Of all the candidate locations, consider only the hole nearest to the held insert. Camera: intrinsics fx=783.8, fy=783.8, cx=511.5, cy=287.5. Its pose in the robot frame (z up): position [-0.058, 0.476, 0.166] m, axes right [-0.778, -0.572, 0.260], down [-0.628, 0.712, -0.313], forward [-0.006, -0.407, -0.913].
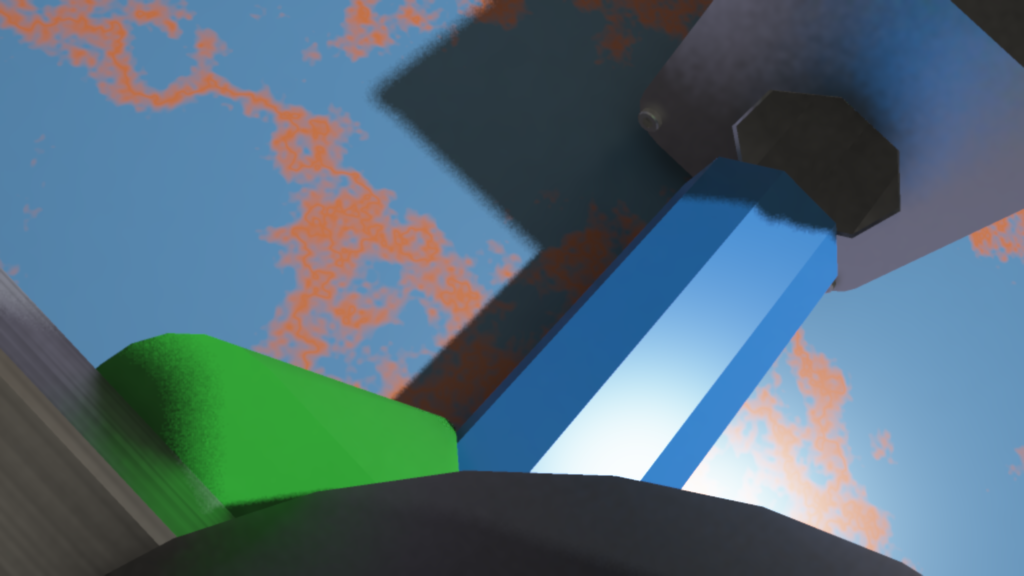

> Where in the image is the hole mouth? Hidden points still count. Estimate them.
[812, 166]

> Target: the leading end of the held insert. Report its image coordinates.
[758, 228]

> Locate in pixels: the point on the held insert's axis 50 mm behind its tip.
[624, 390]

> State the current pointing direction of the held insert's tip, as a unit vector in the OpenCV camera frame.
[0.64, -0.65, 0.41]

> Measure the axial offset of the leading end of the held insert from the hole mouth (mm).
15.0 mm

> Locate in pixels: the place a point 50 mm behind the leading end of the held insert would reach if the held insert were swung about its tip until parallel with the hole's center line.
[624, 390]

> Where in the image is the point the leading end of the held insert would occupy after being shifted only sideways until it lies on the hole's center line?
[777, 209]

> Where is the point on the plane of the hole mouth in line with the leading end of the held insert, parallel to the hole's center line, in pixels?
[792, 186]

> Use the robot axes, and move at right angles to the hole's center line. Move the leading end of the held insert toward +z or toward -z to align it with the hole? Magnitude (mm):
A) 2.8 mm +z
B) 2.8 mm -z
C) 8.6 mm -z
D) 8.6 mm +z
D

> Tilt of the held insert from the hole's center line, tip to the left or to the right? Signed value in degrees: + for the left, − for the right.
0

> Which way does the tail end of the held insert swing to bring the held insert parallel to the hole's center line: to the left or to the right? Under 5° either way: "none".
none

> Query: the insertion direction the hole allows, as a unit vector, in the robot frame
[-0.09, -1.00, 0.00]

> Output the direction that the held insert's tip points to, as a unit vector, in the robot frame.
[-0.09, -1.00, 0.00]

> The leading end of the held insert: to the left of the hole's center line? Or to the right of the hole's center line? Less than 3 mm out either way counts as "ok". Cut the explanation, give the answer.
ok

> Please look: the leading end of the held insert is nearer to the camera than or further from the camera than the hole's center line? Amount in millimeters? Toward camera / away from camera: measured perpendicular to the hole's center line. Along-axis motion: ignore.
further, 8.6 mm

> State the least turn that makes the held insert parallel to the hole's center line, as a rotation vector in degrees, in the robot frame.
[0, 0, 0]

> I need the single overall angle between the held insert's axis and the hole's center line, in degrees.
0°
